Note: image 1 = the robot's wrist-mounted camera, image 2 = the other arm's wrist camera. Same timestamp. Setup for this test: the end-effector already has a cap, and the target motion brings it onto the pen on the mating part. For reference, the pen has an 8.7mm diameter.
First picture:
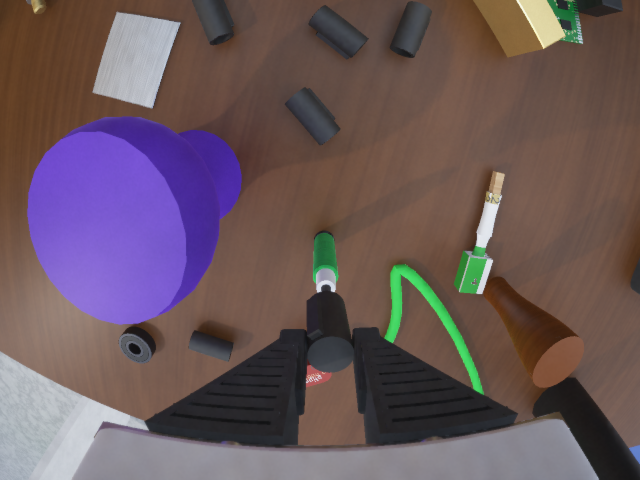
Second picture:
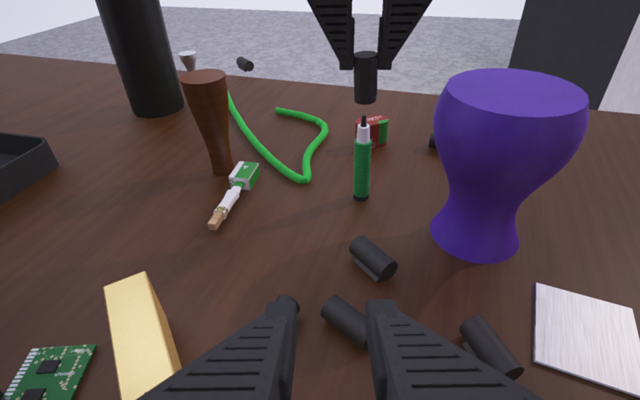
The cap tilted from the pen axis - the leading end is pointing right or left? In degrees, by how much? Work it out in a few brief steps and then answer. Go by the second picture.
Leading end at [365, 100]
20 mm back along its center line: [365, 68]
If it were straight, that would be at [366, 68]
The difference has a component of 1.2 px left
At about 1.69 px/mm, that's 1.2 / 1.69 = 0.7 mm
Its tail end leans asin(0.7 / 20) = 2° that way, so its leading end points right
Answer: right, 2 degrees
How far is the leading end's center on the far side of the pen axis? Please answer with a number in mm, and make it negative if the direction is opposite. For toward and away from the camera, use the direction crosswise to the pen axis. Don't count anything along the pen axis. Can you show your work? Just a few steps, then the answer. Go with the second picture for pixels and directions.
The second picture: leading end at [365, 100], pen at [363, 115]
The first picture: leading end at [325, 306], pen at [326, 297]
Let g be the gap along the axis, d the offset away from the second picture's camera, and s the offset to the right in the second picture
s ≈ 0.4 mm
In the second picture it looks 9.3 mm out along the axis: 0.91 g + 0.42 d = 9.3
In the first picture it looks 3.5 mm out along the axis: 0.5 g + 0.87 d - 0.06 s = 3.5
Solving: g = 11.4 mm, d = -2.5 mm
Answer: -2.5
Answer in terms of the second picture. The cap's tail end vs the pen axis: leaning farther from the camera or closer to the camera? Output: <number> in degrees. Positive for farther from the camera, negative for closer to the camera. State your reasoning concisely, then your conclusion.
If it were straight, the cap would be seen about 67° from end-on
It's seen about 67° from end-on
Its tail end leans 67 - 67 = 0°
Answer: 0
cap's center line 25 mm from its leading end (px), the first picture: [330, 348]
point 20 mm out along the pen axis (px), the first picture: [327, 325]
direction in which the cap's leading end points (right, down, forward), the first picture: [-0.04, -0.33, 0.94]
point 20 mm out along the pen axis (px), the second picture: [365, 85]
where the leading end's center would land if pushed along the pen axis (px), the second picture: [364, 117]
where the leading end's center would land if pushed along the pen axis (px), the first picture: [325, 292]
